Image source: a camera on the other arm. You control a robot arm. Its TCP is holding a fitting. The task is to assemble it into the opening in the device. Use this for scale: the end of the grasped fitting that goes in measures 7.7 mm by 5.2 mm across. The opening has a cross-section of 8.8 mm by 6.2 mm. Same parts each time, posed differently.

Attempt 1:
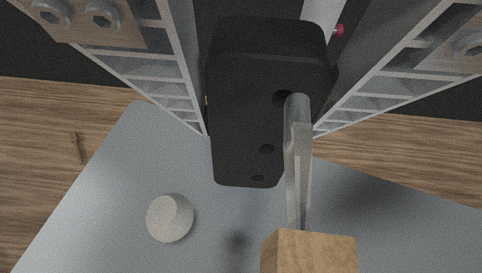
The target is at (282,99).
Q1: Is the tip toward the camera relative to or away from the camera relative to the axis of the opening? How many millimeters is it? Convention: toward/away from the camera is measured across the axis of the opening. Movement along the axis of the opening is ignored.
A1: toward, 11.6 mm
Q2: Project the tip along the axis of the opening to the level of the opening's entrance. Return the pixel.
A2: (293,70)

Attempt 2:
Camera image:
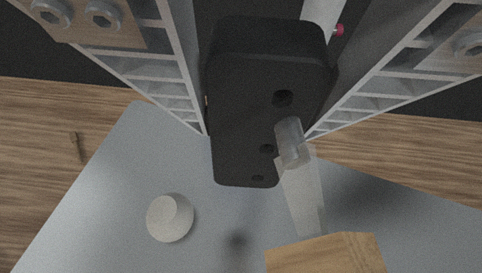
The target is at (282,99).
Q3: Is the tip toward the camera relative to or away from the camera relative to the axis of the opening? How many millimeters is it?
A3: toward, 1.2 mm
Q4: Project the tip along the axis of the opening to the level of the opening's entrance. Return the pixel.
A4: (284,96)

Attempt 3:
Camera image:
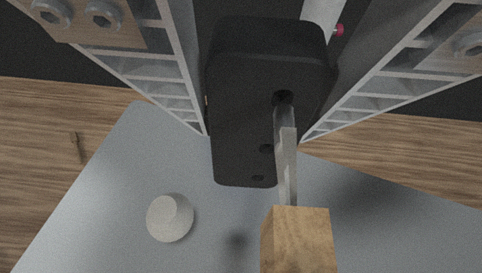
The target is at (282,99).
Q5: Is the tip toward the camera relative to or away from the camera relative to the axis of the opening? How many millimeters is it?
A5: 0.0 mm
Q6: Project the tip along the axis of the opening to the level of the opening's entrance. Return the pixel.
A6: (282,99)

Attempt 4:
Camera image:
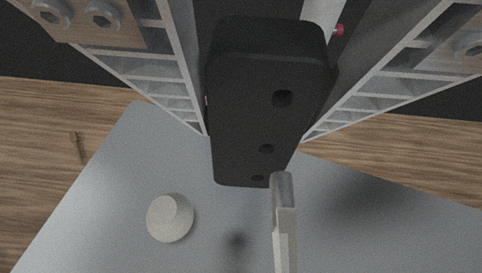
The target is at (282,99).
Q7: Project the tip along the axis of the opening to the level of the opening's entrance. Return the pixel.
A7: (277,98)

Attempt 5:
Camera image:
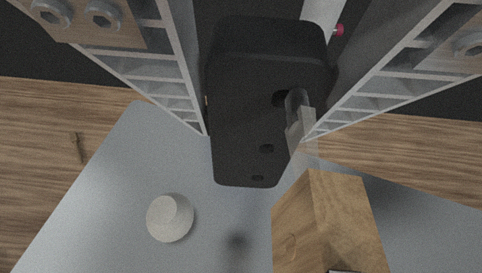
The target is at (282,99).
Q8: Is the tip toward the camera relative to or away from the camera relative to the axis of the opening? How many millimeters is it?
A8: toward, 1.9 mm
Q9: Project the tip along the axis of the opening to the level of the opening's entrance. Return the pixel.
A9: (295,93)

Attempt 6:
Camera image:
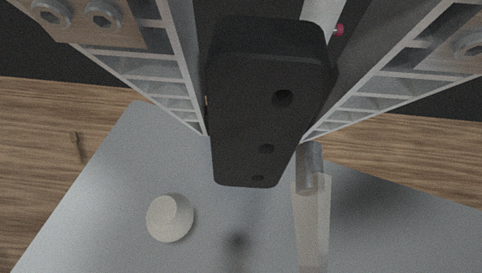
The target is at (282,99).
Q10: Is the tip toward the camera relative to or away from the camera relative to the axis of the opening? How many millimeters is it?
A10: away, 1.4 mm
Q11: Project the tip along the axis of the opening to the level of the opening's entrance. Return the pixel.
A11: (302,99)

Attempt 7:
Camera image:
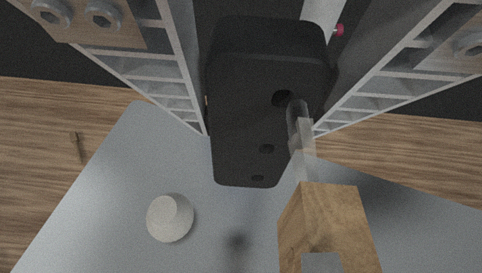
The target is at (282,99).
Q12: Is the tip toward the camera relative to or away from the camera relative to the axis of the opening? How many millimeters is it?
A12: away, 0.7 mm
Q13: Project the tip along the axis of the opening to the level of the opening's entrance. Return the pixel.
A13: (295,99)

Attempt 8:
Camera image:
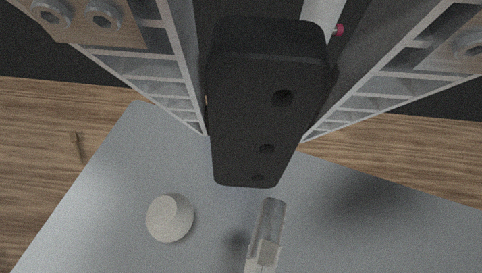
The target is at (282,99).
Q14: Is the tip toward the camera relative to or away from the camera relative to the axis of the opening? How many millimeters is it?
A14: toward, 1.6 mm
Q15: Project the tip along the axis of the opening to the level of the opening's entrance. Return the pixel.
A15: (270,96)
